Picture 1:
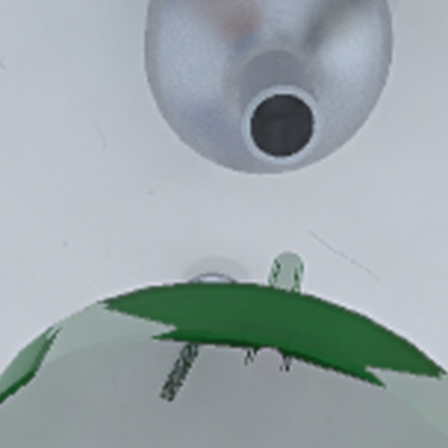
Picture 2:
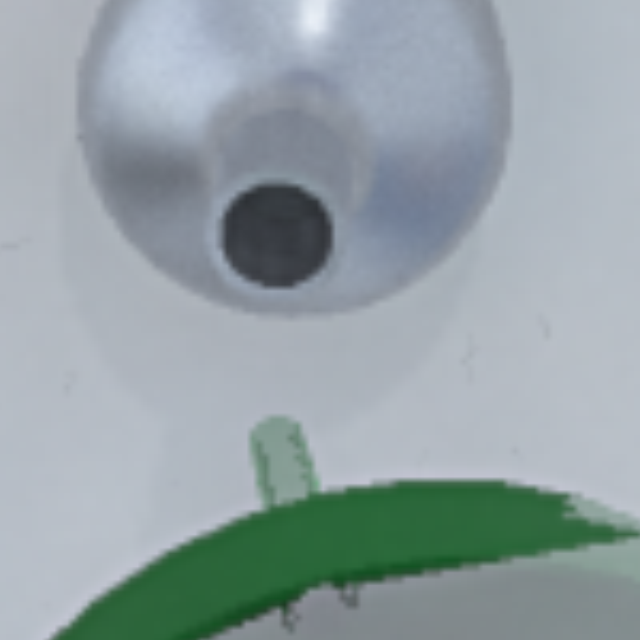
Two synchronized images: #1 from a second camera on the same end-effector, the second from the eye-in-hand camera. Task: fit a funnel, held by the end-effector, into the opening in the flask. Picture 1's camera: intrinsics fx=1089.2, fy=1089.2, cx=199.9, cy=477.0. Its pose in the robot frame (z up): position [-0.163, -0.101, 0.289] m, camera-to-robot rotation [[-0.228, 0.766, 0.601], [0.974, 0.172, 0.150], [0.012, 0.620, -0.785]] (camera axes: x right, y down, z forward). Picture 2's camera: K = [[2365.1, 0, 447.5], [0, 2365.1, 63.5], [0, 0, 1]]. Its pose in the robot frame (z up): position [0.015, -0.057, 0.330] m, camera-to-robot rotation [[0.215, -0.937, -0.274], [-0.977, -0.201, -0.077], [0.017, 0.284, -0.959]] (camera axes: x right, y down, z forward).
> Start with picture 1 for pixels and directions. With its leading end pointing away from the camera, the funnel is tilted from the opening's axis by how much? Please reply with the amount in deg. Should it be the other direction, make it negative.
3
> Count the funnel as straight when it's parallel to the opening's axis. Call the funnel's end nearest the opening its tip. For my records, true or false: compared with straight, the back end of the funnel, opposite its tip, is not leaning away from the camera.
True
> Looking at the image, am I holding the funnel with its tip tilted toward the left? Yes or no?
No
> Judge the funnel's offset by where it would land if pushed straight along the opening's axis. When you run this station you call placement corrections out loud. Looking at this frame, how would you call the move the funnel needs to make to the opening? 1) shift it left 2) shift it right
2
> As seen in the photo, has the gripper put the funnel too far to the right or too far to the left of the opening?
It has put it too far to the left.
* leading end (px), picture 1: (288, 266)
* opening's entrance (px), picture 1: (282, 126)
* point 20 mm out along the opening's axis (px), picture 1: (289, 163)
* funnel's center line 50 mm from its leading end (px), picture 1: (252, 433)
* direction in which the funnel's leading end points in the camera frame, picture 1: [0.16, -0.59, 0.79]
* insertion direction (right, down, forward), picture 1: [-0.01, -0.62, 0.78]
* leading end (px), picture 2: (276, 439)
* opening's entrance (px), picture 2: (276, 235)
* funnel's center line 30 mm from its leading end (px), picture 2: (318, 601)
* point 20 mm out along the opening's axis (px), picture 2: (267, 299)
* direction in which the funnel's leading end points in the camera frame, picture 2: [-0.19, -0.30, 0.94]
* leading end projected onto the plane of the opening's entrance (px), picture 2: (302, 222)
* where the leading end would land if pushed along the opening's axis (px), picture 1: (267, 133)
